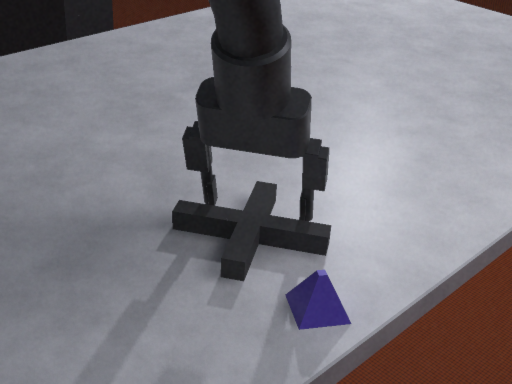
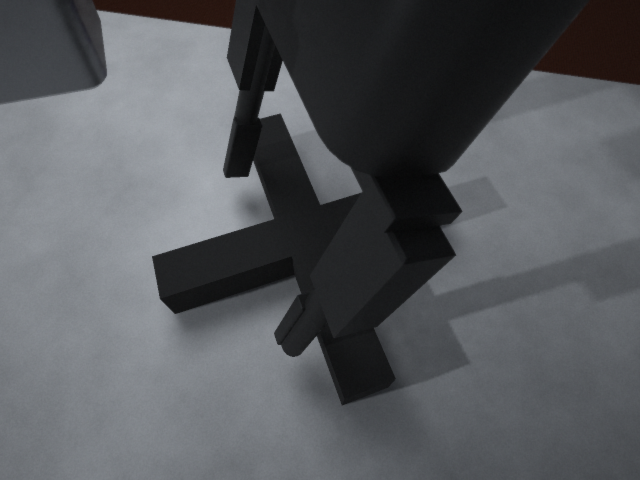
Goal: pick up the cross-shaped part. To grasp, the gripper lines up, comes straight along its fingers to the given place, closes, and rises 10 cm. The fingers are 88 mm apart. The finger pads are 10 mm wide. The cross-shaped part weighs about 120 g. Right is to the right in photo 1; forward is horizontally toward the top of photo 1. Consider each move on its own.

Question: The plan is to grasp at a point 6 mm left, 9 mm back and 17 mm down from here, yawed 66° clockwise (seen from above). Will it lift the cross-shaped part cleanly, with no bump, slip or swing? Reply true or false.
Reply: false

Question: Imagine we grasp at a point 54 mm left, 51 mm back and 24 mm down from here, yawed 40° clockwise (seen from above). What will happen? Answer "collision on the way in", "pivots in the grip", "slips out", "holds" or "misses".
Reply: collision on the way in

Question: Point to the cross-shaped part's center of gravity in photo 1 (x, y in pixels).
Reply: [250, 227]
